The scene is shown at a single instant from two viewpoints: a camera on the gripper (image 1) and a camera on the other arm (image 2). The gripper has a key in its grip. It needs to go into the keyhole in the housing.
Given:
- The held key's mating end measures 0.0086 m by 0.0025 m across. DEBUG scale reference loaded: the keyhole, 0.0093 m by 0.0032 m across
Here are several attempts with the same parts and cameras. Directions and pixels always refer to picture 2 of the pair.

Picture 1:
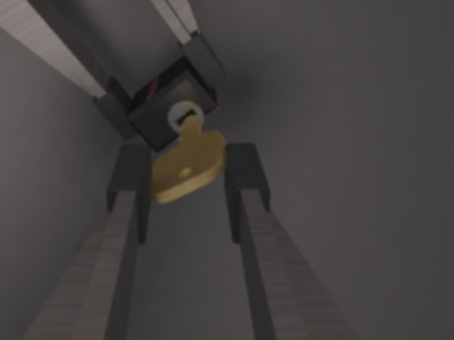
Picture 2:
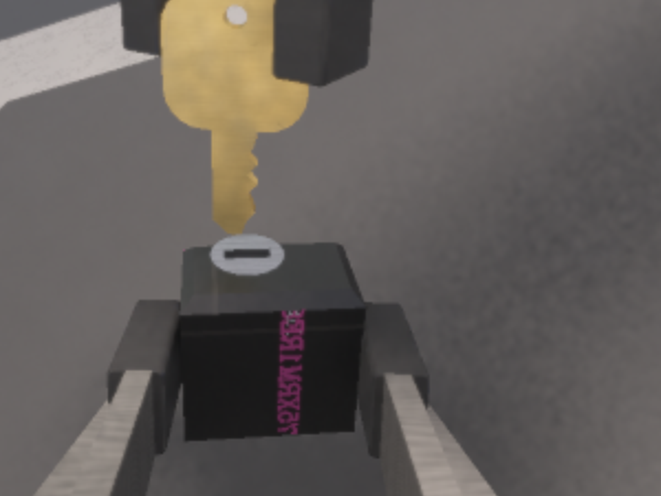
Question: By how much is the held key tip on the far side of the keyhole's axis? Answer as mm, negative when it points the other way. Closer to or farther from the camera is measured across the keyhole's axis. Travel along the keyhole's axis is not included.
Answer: -0.3
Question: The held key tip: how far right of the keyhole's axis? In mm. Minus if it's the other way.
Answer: -2.4
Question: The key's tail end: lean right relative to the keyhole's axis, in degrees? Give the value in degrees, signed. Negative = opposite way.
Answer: 0
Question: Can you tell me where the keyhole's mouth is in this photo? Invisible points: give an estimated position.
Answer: (247, 253)
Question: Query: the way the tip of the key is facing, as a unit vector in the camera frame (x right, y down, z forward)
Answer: [-0.02, 0.93, 0.38]
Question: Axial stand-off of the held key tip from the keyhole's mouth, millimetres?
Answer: 5.3 mm

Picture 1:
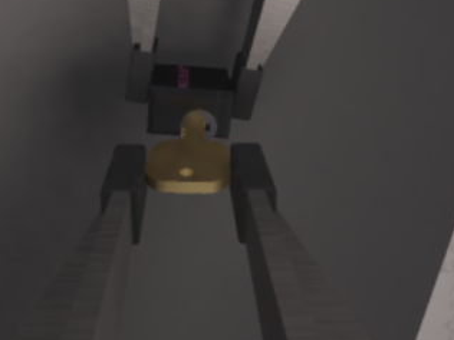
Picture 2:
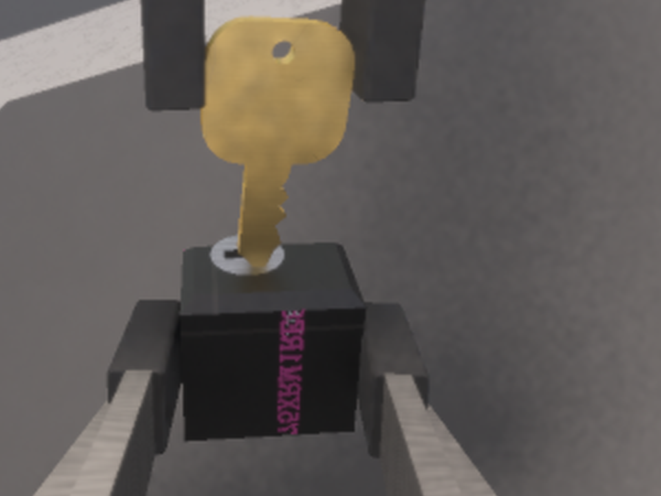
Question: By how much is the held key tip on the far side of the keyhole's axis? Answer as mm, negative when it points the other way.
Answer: -3.5
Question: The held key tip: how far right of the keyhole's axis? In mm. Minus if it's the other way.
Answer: 2.2
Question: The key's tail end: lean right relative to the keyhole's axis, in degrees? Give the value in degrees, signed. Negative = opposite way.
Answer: 4
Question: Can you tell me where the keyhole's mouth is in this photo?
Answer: (247, 253)
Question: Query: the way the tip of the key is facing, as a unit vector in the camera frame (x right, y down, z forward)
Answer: [-0.10, 0.93, 0.37]
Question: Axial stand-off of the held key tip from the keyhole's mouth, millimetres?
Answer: 0.3 mm
